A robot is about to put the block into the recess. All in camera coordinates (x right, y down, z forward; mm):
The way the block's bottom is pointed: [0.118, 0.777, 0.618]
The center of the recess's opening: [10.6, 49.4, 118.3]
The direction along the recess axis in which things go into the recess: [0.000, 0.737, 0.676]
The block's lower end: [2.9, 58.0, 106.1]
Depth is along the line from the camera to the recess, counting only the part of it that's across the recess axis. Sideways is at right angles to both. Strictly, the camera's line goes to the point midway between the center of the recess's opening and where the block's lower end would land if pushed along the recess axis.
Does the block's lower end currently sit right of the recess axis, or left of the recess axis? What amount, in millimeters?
Left, 5.5 mm
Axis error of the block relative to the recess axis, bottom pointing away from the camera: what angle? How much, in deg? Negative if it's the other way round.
-3
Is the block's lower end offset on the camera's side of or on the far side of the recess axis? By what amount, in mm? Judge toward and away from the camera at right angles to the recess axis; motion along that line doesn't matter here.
Camera's side, 15.8 mm
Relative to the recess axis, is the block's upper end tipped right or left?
Left
